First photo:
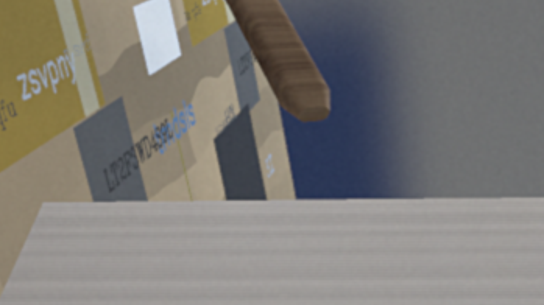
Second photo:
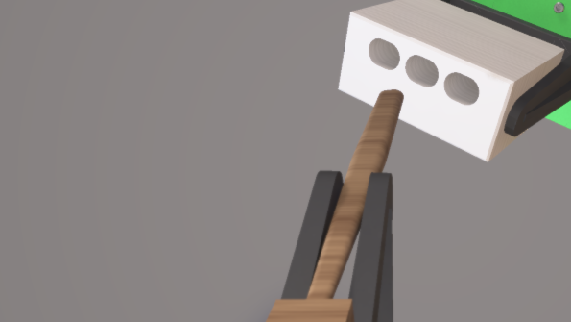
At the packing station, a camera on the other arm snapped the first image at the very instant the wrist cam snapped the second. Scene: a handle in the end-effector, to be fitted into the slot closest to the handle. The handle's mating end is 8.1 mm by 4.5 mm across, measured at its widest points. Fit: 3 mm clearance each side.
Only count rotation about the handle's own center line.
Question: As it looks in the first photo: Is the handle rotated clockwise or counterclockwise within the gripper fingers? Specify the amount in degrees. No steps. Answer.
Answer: 3° clockwise
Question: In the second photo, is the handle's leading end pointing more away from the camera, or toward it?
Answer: Away
